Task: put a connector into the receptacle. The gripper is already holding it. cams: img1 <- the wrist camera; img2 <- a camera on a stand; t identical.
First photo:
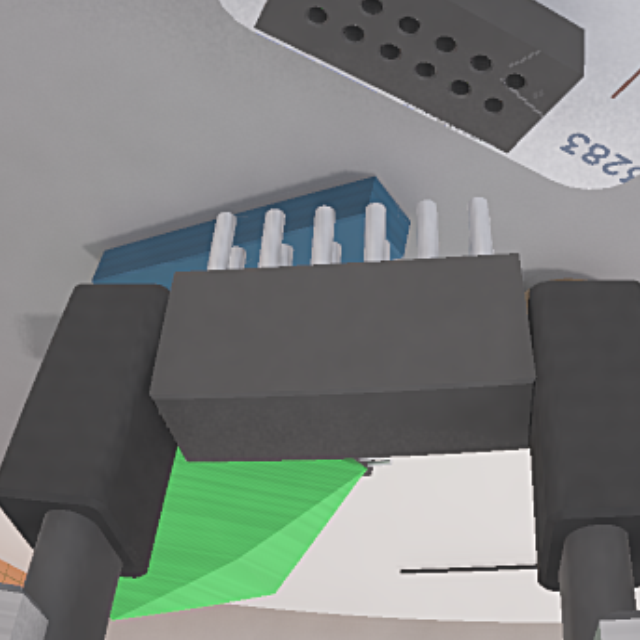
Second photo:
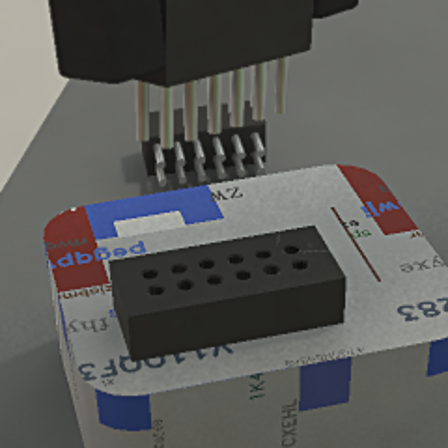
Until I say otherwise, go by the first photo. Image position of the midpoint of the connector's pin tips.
[353, 229]
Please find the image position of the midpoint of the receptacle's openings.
[417, 49]
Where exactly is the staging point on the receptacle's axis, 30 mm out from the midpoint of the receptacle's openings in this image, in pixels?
[372, 240]
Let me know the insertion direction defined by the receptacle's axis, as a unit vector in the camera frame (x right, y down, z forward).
[0.12, -0.77, 0.62]
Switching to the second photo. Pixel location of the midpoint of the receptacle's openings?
[225, 269]
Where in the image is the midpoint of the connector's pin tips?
[213, 125]
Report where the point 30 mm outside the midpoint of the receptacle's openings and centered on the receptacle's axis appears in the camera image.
[220, 106]
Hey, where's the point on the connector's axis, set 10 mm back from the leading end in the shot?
[215, 58]
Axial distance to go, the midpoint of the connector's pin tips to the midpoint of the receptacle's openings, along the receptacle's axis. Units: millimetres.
28.1 mm
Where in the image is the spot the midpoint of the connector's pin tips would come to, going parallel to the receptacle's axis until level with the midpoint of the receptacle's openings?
[218, 277]
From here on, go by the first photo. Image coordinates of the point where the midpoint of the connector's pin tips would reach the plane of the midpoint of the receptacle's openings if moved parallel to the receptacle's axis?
[397, 54]
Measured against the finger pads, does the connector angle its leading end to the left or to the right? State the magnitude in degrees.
3° left
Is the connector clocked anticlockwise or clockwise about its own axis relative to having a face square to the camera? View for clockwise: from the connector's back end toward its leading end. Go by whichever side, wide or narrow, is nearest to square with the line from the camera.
Anticlockwise
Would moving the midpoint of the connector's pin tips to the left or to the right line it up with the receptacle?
Right
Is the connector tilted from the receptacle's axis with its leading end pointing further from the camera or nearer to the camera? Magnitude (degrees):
8° further
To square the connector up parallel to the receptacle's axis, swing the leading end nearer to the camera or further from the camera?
Nearer
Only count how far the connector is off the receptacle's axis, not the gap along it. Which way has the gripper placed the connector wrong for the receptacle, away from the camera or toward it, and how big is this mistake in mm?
Away from the camera, 1.5 mm.
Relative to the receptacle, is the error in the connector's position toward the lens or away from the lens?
Away from the lens
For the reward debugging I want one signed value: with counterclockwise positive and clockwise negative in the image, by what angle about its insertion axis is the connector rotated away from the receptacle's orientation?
32°
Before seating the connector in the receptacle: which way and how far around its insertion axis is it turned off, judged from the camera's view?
counterclockwise 32°
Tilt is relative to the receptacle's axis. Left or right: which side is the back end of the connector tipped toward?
Right
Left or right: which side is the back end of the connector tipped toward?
Right
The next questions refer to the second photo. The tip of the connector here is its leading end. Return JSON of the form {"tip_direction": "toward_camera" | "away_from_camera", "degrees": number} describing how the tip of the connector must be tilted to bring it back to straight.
{"tip_direction": "away_from_camera", "degrees": 11}
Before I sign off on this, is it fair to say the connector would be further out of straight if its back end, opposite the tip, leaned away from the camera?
Yes
